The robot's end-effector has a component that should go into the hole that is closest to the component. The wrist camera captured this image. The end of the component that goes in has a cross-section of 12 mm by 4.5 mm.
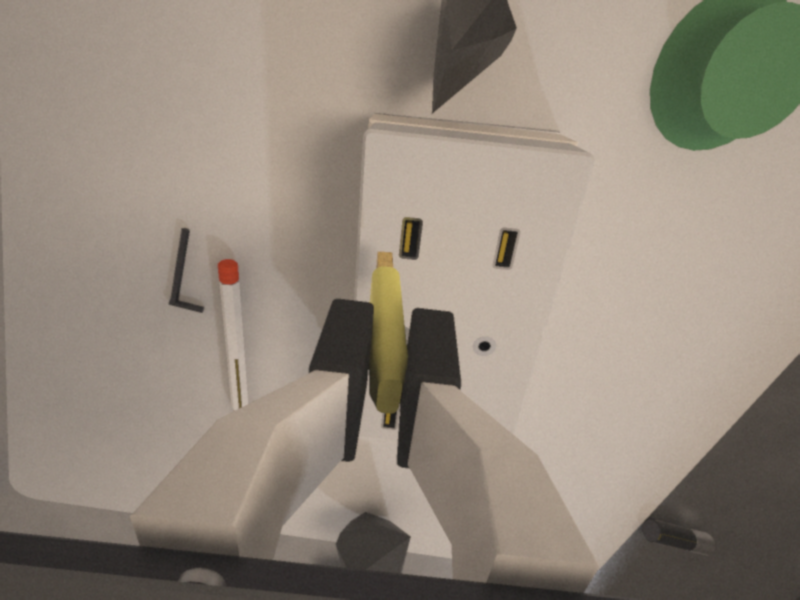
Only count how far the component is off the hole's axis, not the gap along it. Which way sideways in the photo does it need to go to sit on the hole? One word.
right

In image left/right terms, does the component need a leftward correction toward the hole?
No

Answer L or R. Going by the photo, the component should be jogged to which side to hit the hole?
R

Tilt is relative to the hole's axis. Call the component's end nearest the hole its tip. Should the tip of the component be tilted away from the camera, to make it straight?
Yes

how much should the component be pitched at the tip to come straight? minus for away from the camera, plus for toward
-6°

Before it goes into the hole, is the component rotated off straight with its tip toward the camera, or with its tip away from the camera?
It's rotated with its tip toward the camera.

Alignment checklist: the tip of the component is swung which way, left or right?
left

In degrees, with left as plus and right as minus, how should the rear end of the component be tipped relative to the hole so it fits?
+6°

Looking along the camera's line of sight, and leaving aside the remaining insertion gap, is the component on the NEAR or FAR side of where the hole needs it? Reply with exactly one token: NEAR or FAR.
FAR

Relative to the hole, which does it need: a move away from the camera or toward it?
toward

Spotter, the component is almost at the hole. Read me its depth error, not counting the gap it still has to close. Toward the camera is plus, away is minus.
-7.2 mm
